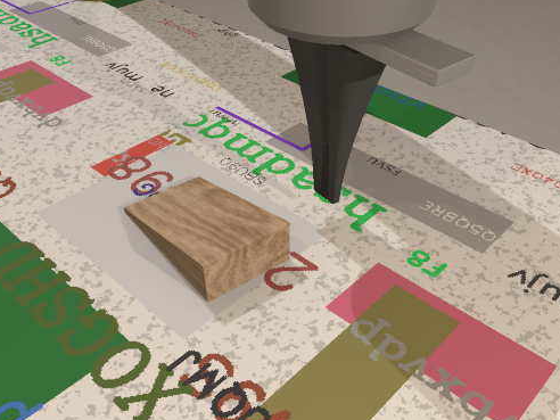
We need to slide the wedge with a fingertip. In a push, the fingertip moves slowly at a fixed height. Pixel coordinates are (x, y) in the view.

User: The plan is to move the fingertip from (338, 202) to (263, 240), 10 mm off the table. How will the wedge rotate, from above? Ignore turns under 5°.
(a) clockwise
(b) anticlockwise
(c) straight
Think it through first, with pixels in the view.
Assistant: In the view, it goes mostly left.
The center of mass is at (213, 233).
The push's line passes below the center of mass.
Pushing left, below the center of mass, turns it clockwise.
Answer: a
